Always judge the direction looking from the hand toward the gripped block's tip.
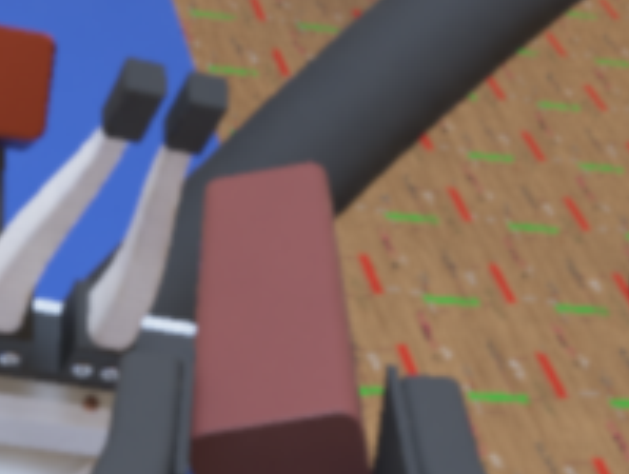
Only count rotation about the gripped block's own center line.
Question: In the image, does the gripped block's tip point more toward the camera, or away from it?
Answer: away
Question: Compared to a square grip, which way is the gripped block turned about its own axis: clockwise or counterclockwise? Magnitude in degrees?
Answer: 16° counterclockwise
